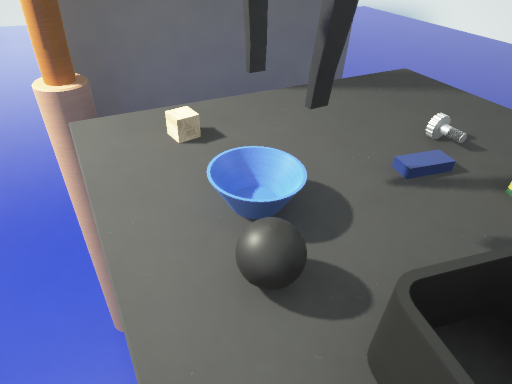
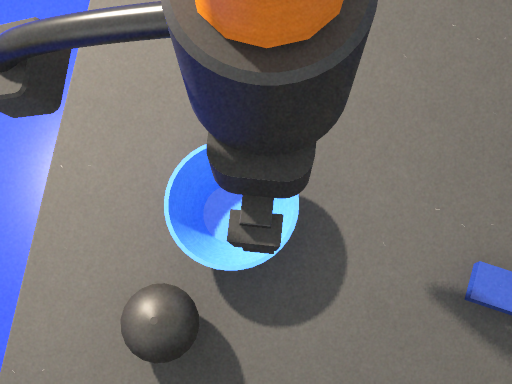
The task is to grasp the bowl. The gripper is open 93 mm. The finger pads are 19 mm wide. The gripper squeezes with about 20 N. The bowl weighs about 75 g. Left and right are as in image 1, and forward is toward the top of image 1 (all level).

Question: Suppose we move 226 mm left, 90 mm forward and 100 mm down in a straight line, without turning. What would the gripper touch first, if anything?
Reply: Nothing
